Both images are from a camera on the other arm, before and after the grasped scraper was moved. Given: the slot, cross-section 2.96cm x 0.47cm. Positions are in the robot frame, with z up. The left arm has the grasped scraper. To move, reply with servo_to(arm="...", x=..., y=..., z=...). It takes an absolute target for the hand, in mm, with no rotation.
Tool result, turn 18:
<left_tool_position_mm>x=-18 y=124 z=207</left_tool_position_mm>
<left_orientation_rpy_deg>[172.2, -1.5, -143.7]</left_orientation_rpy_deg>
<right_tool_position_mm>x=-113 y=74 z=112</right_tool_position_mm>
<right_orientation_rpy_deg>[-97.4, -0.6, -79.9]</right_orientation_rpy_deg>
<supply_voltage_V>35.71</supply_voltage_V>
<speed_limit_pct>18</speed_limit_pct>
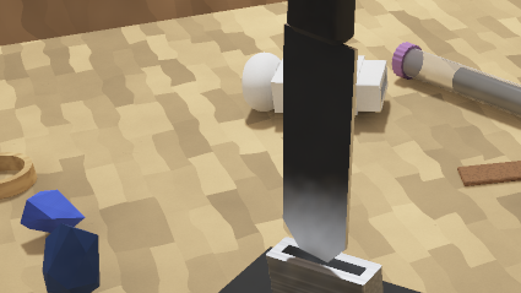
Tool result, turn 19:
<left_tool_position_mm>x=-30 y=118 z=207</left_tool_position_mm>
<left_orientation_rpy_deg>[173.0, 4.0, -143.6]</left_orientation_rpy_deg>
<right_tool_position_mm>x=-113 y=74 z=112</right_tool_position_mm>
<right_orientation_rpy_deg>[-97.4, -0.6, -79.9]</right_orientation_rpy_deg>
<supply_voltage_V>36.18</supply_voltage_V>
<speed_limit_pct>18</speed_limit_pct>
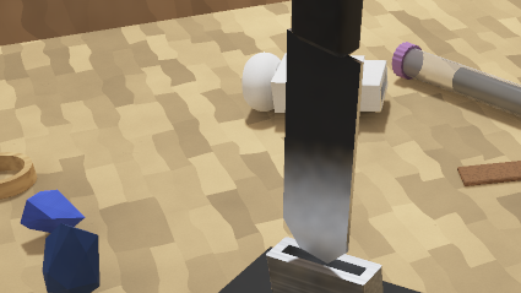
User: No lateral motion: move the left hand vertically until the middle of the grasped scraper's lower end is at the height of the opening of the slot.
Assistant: servo_to(arm="left", x=-30, y=118, z=205)
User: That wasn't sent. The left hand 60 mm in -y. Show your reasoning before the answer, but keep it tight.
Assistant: Now at x=-30 y=118 z=207
Move by x=0 y=-60 z=0
x: -30 + 0 = -30
y: 118 - 60 = 58
z: 207 + 0 = 207
=> servo_to(arm="left", x=-30, y=58, z=207)
